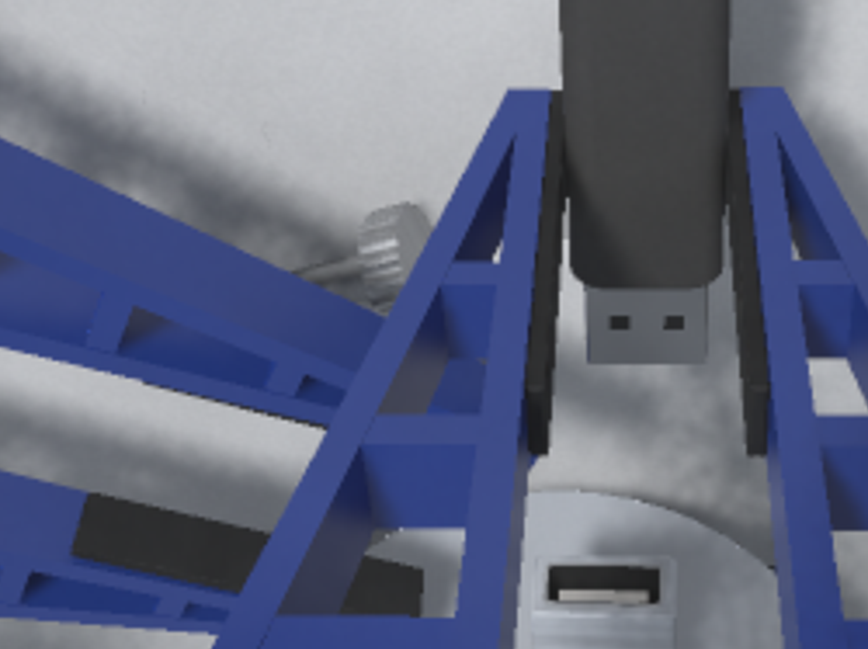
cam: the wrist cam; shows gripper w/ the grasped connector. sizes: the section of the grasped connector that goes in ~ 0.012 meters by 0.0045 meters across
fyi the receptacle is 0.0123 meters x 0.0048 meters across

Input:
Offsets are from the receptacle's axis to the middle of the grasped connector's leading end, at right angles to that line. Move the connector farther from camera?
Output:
No
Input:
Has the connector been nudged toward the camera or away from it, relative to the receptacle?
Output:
Away from it
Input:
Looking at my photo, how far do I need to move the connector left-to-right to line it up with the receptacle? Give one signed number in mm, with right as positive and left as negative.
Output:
-5 mm
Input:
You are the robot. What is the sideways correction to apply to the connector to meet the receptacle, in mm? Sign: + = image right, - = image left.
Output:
-5 mm
